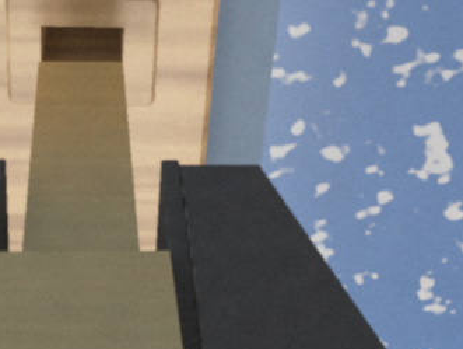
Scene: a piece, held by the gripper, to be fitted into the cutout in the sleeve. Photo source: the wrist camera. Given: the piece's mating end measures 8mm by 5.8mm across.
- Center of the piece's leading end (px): (80,88)
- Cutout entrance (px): (82,53)
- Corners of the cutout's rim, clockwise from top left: (40,26), (124,27), (122,79), (41,78)
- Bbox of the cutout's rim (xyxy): [40, 26, 124, 79]
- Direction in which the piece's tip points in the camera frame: [-0.05, -0.40, 0.91]
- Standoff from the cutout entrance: 6.7 mm
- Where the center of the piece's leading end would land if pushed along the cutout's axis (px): (81,53)
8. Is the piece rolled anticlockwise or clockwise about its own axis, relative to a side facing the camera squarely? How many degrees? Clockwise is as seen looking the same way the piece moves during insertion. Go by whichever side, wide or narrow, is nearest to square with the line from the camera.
Clockwise, 1°
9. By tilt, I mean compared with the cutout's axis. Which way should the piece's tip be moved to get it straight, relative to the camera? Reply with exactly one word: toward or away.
toward
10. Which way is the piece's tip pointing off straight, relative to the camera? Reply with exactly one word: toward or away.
away
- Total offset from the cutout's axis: 0.0 mm
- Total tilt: 5°
